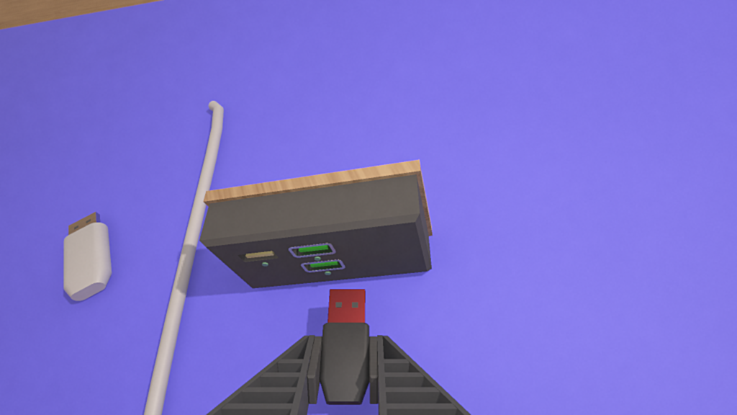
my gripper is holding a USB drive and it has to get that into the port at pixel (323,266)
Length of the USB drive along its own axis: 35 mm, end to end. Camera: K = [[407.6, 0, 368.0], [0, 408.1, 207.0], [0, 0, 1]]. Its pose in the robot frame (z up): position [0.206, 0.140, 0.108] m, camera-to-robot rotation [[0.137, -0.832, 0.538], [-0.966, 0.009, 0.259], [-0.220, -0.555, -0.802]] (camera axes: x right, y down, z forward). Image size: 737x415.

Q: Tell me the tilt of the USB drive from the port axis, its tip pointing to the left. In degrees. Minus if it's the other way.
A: -0.2
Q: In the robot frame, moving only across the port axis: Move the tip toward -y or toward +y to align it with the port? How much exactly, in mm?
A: 8 mm +y
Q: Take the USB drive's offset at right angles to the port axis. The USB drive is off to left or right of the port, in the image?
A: Right
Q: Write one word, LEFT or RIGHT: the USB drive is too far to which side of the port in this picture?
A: RIGHT
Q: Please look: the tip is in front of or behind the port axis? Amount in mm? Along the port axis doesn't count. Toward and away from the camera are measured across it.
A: 1 mm behind
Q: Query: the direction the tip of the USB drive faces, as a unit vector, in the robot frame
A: [0.99, 0.14, -0.02]
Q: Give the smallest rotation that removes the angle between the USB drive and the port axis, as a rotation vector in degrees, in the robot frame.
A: [0, -1, 0]
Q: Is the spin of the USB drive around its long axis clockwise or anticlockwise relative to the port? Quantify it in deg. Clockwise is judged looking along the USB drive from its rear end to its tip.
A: 12.7° clockwise
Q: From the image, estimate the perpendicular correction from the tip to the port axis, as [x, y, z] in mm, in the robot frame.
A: [-1.1, 8.1, 3.5]
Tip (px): (347, 291)
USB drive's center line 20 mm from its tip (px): (345, 351)
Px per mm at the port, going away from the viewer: 1.3
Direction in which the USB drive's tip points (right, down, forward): [0.00, -0.81, 0.58]
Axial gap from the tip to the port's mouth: 9 mm
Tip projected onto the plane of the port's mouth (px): (348, 268)
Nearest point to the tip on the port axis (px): (321, 289)
